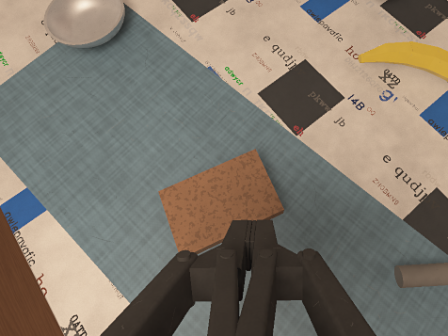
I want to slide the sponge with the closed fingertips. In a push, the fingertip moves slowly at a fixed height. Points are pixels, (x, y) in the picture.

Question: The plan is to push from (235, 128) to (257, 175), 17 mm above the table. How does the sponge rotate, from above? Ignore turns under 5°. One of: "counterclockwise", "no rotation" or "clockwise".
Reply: clockwise
